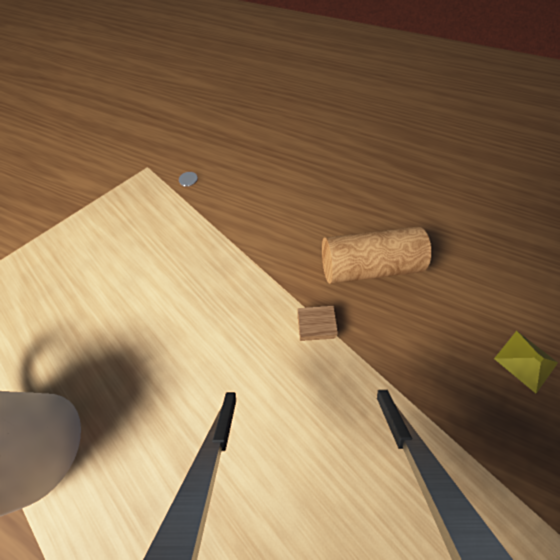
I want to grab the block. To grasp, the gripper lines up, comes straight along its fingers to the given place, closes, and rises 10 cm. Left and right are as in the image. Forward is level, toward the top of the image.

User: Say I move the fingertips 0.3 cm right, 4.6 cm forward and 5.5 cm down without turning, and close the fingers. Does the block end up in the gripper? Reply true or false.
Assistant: false

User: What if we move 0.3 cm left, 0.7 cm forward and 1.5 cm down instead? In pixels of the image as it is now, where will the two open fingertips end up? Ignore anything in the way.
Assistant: (237, 386) and (364, 383)

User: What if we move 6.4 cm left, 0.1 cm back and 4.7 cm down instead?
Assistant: (160, 400) and (270, 398)

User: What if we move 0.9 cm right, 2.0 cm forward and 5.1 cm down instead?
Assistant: (261, 370) and (365, 368)

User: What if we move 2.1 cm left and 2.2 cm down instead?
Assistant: (209, 397) and (333, 395)

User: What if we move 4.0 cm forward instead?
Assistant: (240, 329) and (367, 326)

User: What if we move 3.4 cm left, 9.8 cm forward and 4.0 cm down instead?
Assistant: (213, 275) and (306, 273)

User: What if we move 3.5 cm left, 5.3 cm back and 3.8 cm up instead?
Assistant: (114, 547) and (331, 546)
